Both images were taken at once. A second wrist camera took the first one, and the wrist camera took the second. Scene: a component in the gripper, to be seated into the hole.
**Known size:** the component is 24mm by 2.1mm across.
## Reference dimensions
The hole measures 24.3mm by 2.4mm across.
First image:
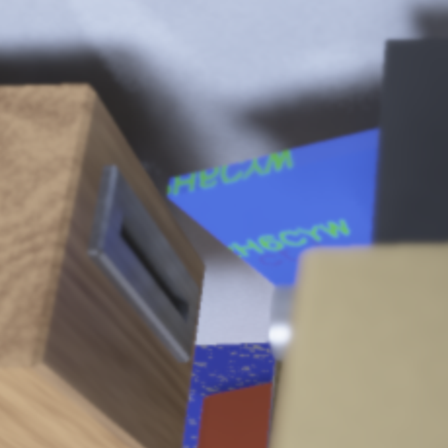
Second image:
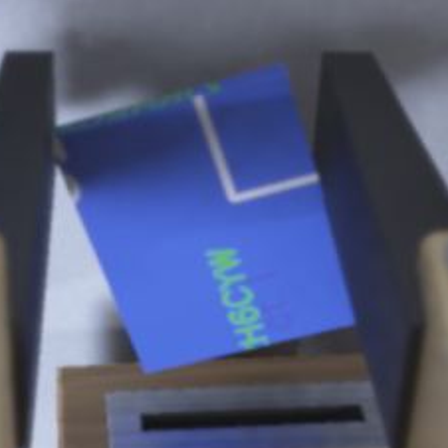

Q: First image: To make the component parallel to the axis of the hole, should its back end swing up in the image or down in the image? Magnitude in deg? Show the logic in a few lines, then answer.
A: Leading end at [230, 241]
10 mm back along its center line: [313, 223]
If it were straight, that would be at [322, 239]
The difference has a component of 15.7 px up in the image
At about 9.41 px/mm, that's 15.7 / 9.41 = 1.7 mm
Its back end leans asin(1.7 / 10) = 10° that way, so its leading end points down in the image
Answer: 10° down
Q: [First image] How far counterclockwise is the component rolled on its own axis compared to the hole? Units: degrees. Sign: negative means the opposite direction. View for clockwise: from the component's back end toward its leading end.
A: -4
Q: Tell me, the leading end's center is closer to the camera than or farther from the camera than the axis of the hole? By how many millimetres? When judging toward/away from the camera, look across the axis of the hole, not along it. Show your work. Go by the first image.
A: The first image: leading end at [230, 241], hole at [157, 272]
The second image: leading end at [251, 342], hole at [252, 417]
Let g be the gap along the axis, d the offset away from the first image's camera, and s the offset downward in the first image
s ≈ -3.2 mm
In the first image it looks 7.5 mm out along the axis: 0.95 g + 0.31 d = 7.5
In the second image it looks -0.7 mm across the axis (right is positive): 0.8 d + 0.6 s = -0.7
Solving: g = 7.4 mm, d = 1.5 mm
Answer: 1.5 mm farther
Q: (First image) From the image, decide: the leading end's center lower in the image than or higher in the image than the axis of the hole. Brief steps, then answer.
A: Leading end at [230, 241], hole at [157, 272]
Gap along the axis ≈ 7.4 mm
Pushed straight in, it lands at [162, 242]
Its miss has a component of 29.9 px up in the image
Scale that way ≈ 9.36 px/mm
Offset = 29.9 / 9.36 = 3.2 mm
Answer: higher
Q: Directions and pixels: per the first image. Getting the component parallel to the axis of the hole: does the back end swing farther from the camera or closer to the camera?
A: farther
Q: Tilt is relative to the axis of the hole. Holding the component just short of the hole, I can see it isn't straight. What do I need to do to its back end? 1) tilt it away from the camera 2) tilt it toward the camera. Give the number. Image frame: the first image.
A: 1
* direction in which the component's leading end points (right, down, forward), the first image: [-0.93, 0.22, 0.28]
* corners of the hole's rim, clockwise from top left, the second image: [139, 413], [360, 403], [366, 421], [141, 431]
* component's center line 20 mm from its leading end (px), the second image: [198, 197]
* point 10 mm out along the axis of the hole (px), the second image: [257, 349]
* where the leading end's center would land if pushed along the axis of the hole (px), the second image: [248, 391]
